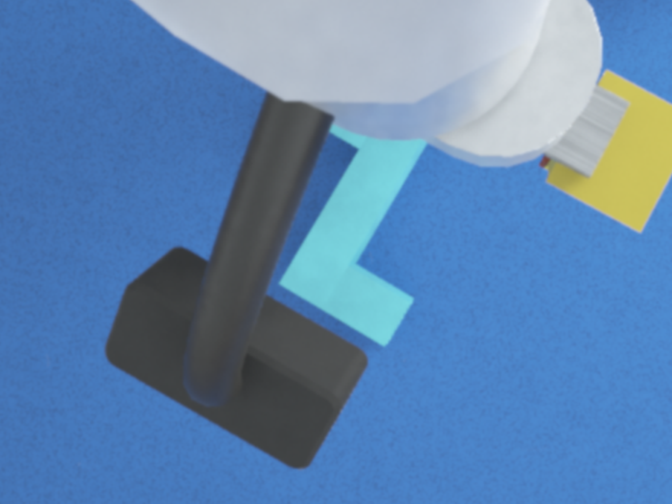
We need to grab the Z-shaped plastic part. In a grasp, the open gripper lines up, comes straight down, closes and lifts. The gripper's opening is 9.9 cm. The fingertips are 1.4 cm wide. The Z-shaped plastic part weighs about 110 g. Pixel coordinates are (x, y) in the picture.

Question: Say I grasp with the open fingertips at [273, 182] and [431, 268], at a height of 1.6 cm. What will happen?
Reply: It's held firmly, and lifts cleanly.
